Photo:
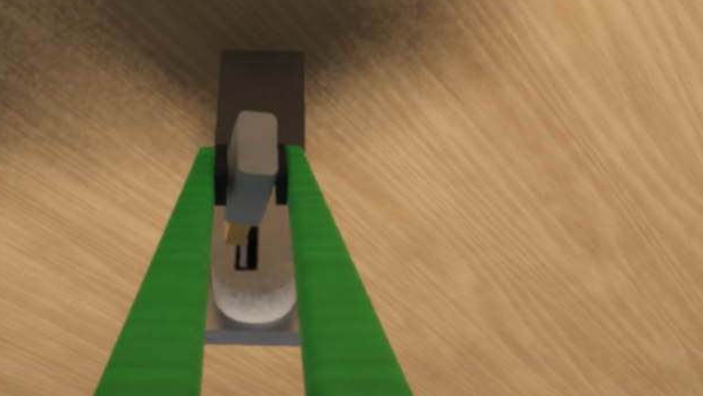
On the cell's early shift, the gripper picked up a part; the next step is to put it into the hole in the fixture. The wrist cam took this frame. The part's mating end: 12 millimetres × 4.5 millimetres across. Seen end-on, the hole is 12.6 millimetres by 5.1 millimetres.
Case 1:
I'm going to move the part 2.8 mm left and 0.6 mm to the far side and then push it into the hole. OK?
Not yet. That move goes the wrong way. Swing the part's rear end 9.5° left and 4.4° to the far side, pivoting on its tip. Turn it 2.1° clockwise, as seen from its rear end. Move the part 2.8 mm right and 0.6 mm to the far side. Then slide it straight in.

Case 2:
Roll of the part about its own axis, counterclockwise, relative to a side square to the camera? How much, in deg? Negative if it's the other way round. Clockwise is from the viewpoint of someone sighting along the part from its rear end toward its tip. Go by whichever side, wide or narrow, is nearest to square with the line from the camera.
+13.4

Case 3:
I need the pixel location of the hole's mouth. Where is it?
[247, 247]

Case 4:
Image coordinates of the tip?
[234, 222]

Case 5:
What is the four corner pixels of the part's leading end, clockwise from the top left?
[225, 199], [244, 200], [244, 246], [224, 244]

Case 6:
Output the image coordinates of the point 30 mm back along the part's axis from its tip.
[256, 145]

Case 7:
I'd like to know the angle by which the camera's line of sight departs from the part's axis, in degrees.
31.7°

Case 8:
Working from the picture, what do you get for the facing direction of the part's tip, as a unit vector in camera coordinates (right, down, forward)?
[-0.17, 0.50, 0.85]

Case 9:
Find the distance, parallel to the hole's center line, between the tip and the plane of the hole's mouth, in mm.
11.5 mm

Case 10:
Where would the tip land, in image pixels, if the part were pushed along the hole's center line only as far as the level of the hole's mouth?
[235, 249]

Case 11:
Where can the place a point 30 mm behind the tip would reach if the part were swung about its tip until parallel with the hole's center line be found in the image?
[231, 135]
